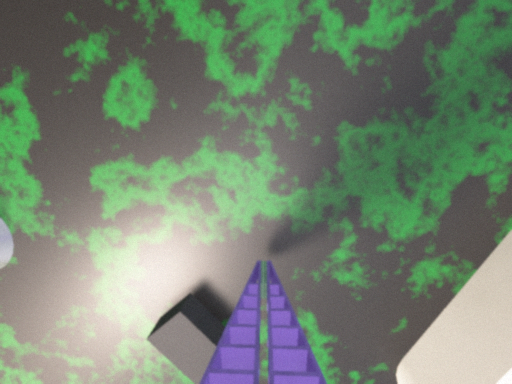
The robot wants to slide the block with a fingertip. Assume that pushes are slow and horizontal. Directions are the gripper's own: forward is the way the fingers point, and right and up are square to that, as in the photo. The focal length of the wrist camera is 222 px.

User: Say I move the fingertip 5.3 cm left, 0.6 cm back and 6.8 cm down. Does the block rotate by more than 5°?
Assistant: No.

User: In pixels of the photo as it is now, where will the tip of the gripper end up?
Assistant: (202, 338)

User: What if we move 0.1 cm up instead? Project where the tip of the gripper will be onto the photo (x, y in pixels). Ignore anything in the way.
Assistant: (263, 266)

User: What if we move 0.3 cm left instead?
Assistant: (259, 267)
